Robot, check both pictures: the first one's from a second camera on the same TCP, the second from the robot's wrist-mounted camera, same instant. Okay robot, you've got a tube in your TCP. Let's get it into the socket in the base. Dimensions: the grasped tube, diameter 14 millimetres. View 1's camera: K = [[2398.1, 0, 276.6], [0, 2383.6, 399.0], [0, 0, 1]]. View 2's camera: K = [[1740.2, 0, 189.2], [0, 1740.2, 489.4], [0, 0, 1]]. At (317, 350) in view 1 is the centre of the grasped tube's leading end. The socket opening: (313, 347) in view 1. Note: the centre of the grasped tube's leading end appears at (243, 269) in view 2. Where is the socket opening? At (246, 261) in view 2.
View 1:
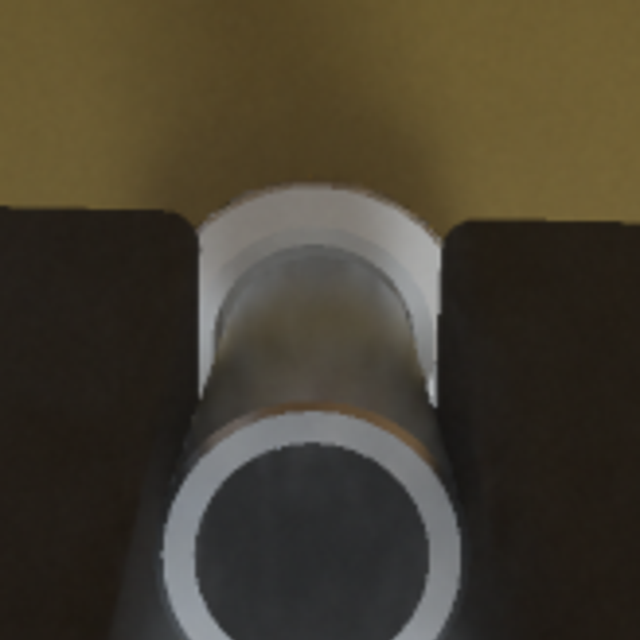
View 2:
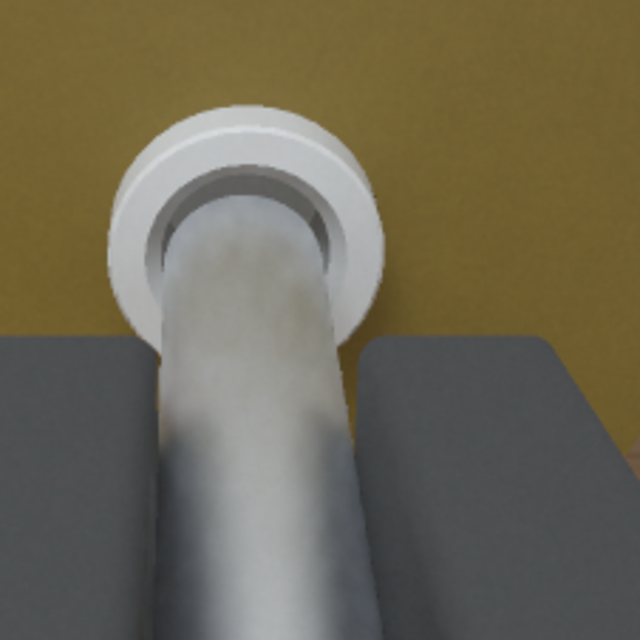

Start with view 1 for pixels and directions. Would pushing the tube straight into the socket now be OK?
Yes. It's lined up and straight, so guide it straight in.
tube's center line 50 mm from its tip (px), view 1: (314, 472)
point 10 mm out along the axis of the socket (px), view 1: (312, 365)
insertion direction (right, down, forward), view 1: [0.02, -0.15, 0.99]
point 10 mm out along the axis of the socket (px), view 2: (249, 308)
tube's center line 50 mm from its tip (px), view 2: (264, 590)
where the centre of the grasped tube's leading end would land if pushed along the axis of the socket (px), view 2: (242, 261)
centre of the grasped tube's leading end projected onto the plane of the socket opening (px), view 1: (317, 347)
